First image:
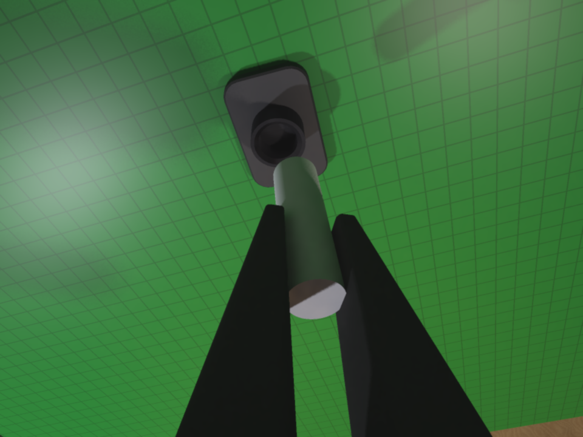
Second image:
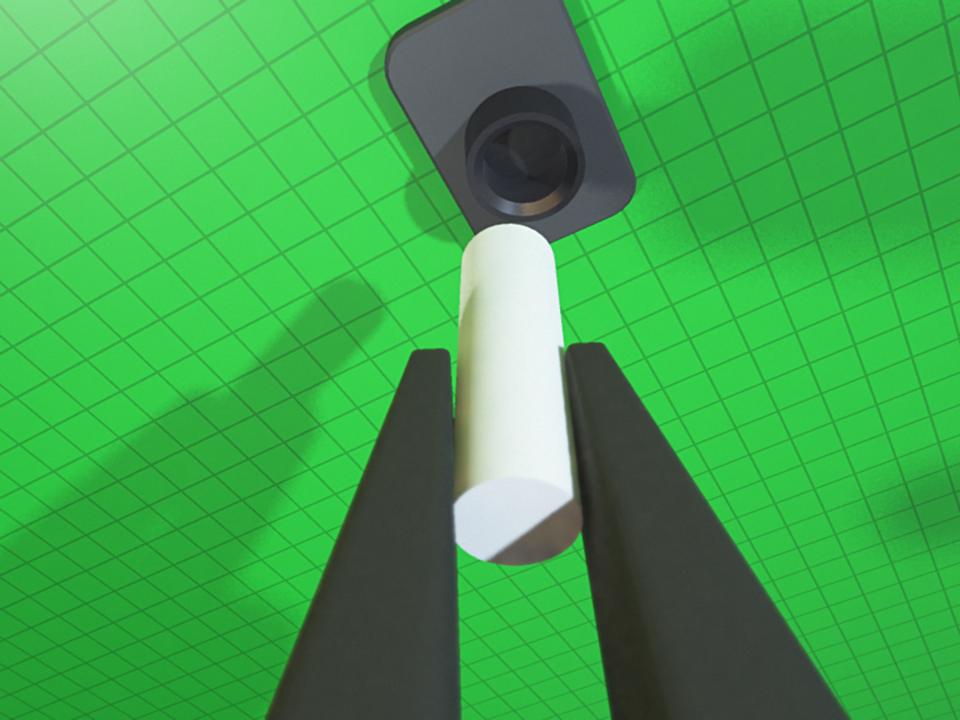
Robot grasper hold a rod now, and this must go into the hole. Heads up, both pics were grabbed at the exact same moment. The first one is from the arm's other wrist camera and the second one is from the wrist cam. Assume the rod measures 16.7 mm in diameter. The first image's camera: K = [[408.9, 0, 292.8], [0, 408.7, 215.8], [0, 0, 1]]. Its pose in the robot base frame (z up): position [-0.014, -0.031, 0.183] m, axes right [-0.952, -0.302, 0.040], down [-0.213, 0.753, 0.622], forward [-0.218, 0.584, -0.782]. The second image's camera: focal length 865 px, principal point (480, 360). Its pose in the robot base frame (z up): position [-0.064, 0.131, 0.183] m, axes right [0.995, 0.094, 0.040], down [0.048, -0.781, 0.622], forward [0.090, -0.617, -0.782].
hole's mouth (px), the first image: (278, 143)
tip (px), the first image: (295, 175)
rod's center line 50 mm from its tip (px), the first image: (311, 271)
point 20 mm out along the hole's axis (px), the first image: (278, 167)
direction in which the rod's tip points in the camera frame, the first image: [-0.09, -0.63, 0.77]
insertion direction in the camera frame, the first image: [-0.04, -0.62, 0.78]
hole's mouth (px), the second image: (525, 169)
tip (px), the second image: (508, 264)
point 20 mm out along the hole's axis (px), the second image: (534, 217)
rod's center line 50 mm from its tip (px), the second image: (514, 463)
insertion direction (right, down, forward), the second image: [-0.04, -0.62, 0.78]
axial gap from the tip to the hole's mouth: 30.0 mm
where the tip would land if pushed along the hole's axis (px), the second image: (498, 187)
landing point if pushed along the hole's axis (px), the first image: (292, 138)

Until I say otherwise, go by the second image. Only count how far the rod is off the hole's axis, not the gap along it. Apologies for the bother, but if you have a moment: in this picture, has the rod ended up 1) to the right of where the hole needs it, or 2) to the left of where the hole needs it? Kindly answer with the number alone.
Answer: 2

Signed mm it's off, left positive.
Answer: 6.1 mm

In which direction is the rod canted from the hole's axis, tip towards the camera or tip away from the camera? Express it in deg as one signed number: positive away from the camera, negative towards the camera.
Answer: 1

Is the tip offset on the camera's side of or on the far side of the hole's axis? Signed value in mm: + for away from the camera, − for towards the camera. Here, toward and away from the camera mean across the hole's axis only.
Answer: 2.9

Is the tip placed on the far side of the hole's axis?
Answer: yes

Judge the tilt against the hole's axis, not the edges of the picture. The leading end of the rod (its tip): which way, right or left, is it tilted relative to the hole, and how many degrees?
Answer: Right, 3°

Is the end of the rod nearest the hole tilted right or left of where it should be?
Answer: right

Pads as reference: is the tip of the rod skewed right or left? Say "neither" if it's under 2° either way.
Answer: right
